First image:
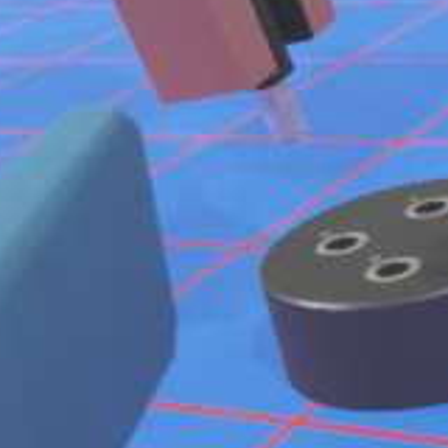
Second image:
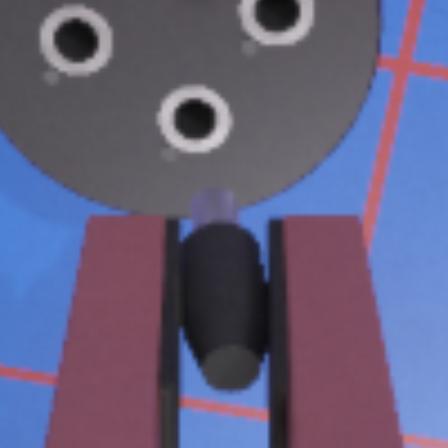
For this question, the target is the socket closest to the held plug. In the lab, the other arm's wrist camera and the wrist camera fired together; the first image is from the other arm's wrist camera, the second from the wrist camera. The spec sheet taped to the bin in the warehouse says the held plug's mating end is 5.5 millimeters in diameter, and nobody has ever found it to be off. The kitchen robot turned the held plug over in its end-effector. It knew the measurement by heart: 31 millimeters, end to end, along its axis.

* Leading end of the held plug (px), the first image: (294, 137)
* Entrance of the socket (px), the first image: (341, 243)
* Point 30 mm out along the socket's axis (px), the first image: (299, 76)
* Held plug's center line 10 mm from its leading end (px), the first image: (269, 83)
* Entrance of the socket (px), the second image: (194, 119)
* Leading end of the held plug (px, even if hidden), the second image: (214, 203)
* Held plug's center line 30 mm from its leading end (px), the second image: (230, 361)
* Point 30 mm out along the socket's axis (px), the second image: (172, 227)
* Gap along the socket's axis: 21 mm
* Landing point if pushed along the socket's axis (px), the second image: (226, 130)
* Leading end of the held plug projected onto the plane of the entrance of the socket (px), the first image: (324, 254)
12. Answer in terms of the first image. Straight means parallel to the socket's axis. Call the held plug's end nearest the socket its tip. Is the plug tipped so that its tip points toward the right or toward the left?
Its tip points toward the right.
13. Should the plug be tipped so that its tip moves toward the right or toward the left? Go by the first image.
Its tip should move toward the left.
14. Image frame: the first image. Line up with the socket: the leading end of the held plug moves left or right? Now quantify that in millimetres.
Right, 3 mm
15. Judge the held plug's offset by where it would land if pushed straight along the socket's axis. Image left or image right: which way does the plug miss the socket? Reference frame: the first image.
Image left
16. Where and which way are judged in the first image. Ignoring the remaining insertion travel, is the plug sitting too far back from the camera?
No.
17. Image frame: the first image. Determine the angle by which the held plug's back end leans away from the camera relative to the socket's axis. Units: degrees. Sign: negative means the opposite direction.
-3
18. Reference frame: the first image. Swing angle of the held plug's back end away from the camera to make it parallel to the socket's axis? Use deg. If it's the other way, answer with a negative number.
3
